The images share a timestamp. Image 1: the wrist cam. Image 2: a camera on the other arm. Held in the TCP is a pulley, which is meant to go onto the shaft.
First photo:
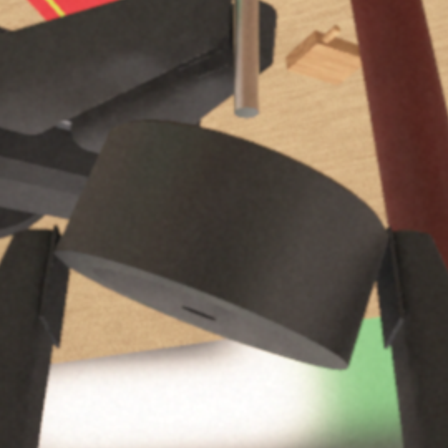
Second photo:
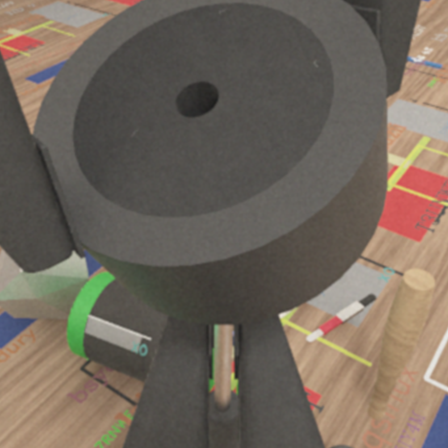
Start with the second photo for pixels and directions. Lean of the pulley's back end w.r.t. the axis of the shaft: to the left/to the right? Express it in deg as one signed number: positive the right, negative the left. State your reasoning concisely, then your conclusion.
Leading end at (234, 185)
20 mm back along its center line: (199, 105)
If it were straight, that would be at (237, 77)
The difference has a component of 37.4 px to the left
At about 7.38 px/mm, that's 37.4 / 7.38 = 5.1 mm
Its back end leans asin(5.1 / 20) = 15° that way, so its leading end points to the right
=> -15
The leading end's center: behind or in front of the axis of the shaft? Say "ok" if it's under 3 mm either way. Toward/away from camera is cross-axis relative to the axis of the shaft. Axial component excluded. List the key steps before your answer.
The second photo: leading end at (234, 185), shaft at (224, 229)
The first photo: leading end at (245, 191), shaft at (246, 112)
Let g be the gap along the axis, d the offset away from the second photo's camera, and s the offset to the right in the second photo
s ≈ 1.6 mm
In the second photo it looks 7.2 mm out along the axis: 0.68 g + 0.73 d - 0.01 s = 7.2
In the first photo it looks 12.8 mm out along the axis: 0.91 g - 0.32 d + 0.27 s = 12.8
Solving: g = 12.9 mm, d = -2.1 mm
=> ok
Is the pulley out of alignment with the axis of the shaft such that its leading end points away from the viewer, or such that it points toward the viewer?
Away
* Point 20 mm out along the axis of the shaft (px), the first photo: (247, 228)
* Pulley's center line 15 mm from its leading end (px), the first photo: (213, 276)
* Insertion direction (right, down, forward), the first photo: [0.00, -0.94, 0.35]
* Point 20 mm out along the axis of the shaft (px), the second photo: (225, 141)
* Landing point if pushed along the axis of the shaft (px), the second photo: (233, 238)
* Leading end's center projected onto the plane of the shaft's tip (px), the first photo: (245, 119)
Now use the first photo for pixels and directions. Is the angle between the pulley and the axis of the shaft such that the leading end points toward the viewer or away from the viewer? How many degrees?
1° toward
